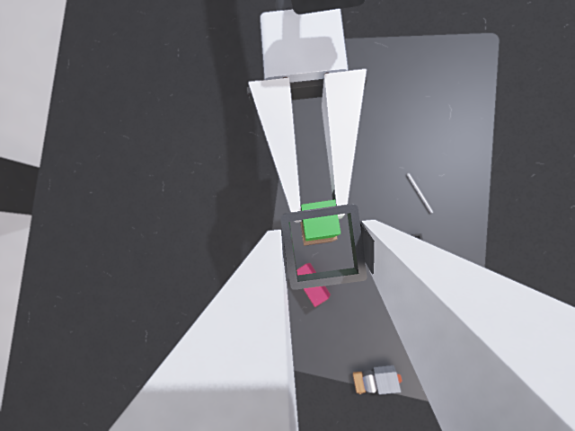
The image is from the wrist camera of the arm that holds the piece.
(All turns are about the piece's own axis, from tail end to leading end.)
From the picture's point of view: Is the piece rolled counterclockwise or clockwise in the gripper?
Counterclockwise
